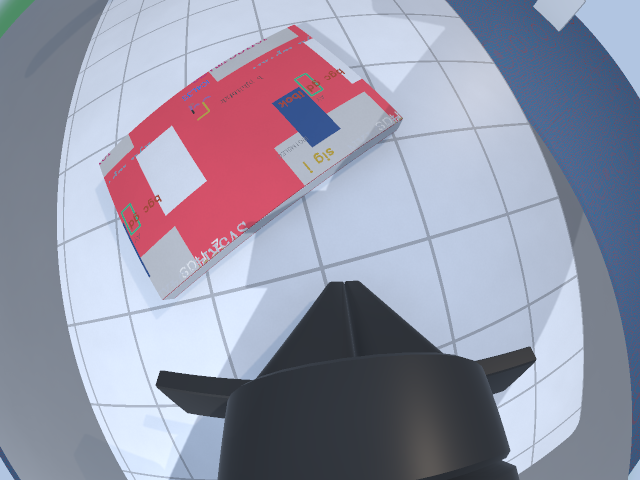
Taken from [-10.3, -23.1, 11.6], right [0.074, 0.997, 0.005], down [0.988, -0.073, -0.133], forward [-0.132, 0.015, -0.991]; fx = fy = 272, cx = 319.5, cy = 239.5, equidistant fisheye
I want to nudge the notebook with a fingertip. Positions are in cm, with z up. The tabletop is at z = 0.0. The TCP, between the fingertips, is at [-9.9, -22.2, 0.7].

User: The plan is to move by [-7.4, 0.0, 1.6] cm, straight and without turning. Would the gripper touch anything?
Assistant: No

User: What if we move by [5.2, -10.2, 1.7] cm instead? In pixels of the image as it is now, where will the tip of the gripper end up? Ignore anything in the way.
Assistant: [122, 408]

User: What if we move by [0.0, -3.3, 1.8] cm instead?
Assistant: [251, 292]

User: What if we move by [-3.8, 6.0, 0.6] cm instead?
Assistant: [468, 184]

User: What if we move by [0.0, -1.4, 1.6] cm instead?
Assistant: [307, 289]
